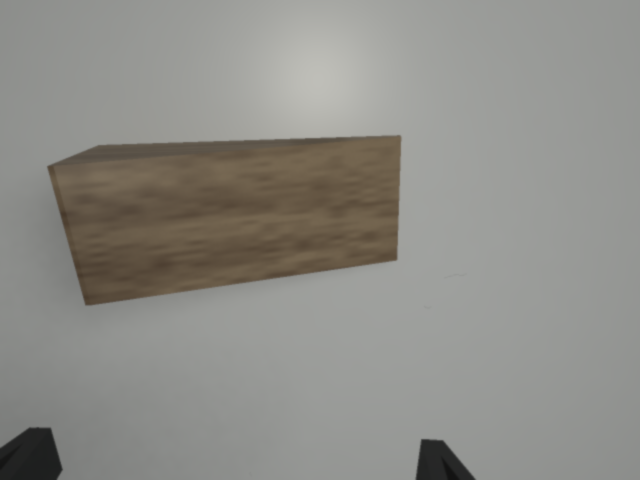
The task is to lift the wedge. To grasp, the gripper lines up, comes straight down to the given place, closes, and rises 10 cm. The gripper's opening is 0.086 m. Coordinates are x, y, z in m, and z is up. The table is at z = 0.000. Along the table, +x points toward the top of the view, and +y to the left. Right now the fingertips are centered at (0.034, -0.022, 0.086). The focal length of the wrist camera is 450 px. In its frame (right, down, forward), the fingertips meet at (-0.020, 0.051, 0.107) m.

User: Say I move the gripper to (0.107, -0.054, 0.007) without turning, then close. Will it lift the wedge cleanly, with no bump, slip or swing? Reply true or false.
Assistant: false

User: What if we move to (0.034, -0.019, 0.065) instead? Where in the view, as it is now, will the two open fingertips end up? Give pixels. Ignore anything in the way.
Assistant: (86, 387) and (391, 396)

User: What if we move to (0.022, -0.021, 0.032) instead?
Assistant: (146, 350) and (385, 357)

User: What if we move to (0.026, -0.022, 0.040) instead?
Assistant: (138, 356) and (391, 363)

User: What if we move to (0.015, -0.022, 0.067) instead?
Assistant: (107, 446) and (401, 455)
